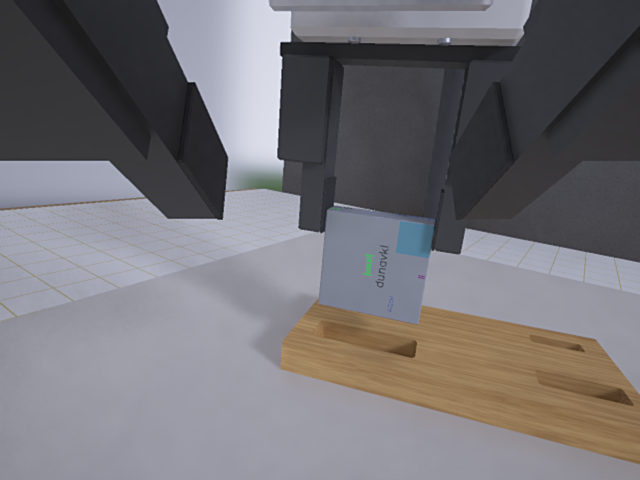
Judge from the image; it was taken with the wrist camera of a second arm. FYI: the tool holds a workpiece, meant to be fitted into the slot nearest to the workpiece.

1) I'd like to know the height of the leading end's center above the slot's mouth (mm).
18.5
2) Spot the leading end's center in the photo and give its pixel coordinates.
(369, 308)
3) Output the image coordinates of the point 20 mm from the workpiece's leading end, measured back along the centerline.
(373, 270)
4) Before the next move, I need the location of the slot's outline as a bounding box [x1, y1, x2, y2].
[310, 319, 417, 358]
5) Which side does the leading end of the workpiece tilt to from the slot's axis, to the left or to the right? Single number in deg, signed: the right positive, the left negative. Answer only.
0.0
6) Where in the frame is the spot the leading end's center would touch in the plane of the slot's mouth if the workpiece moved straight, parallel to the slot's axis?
(364, 340)
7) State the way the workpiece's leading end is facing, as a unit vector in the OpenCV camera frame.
[-0.09, 0.96, 0.27]
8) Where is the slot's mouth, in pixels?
(364, 337)
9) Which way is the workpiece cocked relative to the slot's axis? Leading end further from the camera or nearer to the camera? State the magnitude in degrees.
0.0 deg
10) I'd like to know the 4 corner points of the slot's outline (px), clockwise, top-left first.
(321, 319), (417, 340), (414, 358), (310, 334)
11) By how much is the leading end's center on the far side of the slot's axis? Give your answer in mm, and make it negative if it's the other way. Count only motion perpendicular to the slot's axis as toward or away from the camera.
-3.4
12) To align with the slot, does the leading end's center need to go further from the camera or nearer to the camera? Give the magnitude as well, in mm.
3.4 mm further
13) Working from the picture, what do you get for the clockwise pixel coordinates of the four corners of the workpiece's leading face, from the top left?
(326, 293), (420, 312), (418, 325), (317, 304)
